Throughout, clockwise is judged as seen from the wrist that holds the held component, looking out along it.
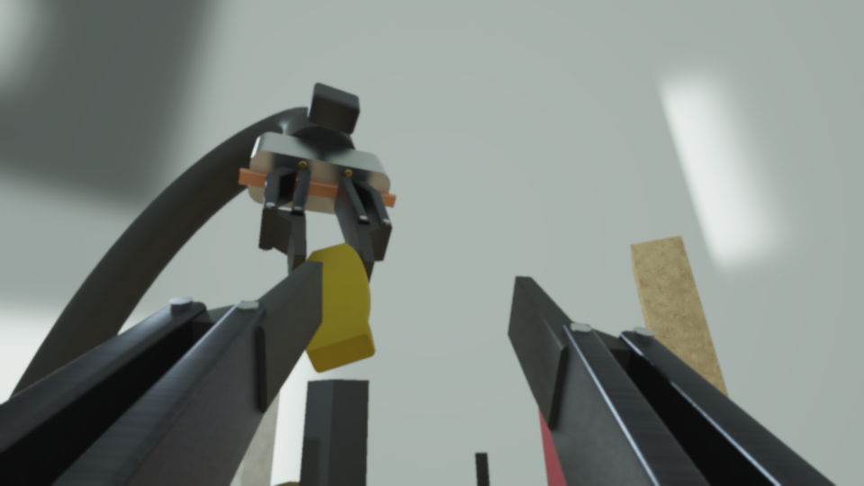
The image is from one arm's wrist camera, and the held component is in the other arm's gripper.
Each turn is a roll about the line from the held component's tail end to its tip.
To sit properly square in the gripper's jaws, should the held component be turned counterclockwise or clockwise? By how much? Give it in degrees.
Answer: 26° counterclockwise
